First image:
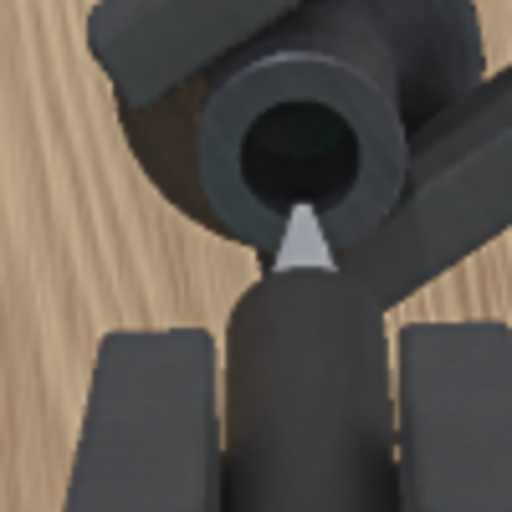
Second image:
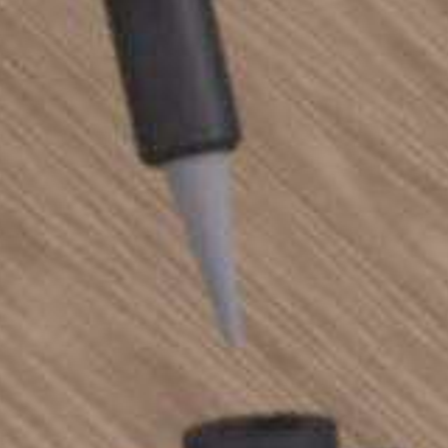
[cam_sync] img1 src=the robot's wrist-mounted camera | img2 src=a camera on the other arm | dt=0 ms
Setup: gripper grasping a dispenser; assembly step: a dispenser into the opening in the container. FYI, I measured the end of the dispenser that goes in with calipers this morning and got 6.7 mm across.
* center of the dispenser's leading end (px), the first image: (302, 212)
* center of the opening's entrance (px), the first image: (300, 158)
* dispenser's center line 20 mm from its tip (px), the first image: (306, 337)
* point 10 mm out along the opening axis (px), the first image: (300, 192)
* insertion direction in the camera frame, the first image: [-0.01, -0.31, 0.95]
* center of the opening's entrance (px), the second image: (259, 426)
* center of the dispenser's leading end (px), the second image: (235, 349)
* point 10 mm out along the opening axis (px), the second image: (251, 327)
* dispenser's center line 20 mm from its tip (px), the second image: (191, 152)
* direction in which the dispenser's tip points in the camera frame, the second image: [0.22, 0.97, 0.09]
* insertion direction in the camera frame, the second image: [0.08, 0.98, 0.18]
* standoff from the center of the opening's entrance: 7.8 mm
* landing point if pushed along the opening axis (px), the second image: (241, 425)
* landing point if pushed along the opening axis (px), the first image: (302, 185)

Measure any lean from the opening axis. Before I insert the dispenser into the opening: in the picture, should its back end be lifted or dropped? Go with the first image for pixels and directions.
Lifted

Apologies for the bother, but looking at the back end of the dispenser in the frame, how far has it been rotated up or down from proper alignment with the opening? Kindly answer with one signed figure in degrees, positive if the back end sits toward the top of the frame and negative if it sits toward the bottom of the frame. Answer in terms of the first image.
-10°

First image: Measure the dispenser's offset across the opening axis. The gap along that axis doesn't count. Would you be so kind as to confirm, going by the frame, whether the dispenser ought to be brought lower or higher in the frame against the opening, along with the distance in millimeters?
Higher, 2.0 mm

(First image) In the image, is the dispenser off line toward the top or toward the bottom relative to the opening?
Toward the bottom

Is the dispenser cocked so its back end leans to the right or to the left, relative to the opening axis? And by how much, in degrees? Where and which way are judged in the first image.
0 deg
